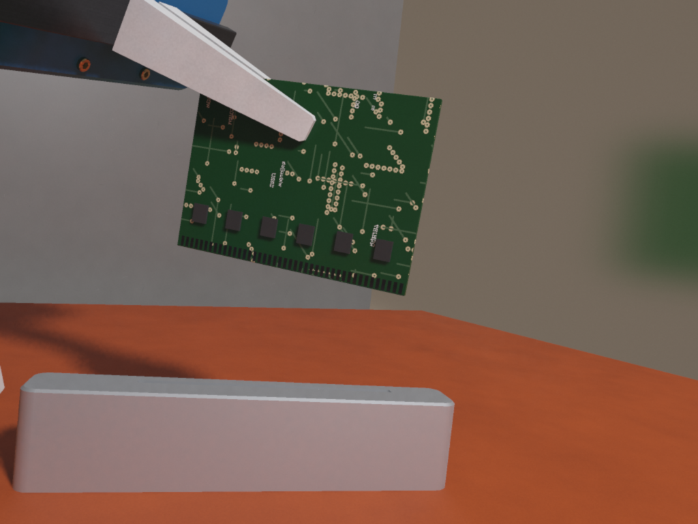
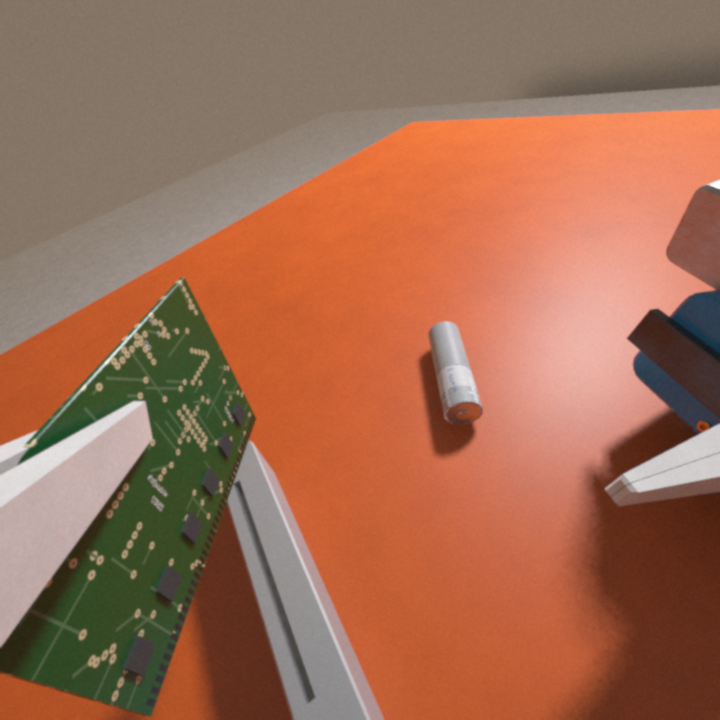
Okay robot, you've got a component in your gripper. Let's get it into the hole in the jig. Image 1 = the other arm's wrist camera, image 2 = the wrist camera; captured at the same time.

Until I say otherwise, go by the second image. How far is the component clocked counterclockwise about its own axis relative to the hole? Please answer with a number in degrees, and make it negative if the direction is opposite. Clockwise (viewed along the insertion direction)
-32
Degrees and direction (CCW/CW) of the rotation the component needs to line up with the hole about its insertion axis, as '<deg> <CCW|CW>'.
32 CCW
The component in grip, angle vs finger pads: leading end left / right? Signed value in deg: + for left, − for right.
-9
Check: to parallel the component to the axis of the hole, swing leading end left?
No
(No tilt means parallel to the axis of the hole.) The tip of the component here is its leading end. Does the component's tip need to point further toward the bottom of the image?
No
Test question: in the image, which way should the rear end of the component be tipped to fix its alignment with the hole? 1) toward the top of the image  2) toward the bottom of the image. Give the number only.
2
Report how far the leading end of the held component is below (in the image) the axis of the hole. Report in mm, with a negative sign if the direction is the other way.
-1
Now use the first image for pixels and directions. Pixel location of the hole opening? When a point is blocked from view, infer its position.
(270, 386)
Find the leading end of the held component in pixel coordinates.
(284, 269)
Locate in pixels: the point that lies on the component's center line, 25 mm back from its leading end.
(296, 198)
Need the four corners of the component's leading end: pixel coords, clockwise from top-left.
(182, 246), (184, 246), (399, 294), (398, 294)
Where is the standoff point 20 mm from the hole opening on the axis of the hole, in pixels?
(276, 330)
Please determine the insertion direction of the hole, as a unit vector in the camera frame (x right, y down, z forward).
[-0.11, 0.99, 0.05]
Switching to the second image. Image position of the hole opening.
(265, 567)
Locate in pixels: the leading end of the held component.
(217, 523)
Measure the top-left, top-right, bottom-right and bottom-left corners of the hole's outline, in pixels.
(233, 484), (239, 481), (314, 695), (305, 702)
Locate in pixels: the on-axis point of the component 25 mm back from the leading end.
(180, 479)
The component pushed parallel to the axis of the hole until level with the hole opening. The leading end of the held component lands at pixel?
(266, 566)
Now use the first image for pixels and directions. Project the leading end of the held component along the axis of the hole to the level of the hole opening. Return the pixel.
(272, 386)
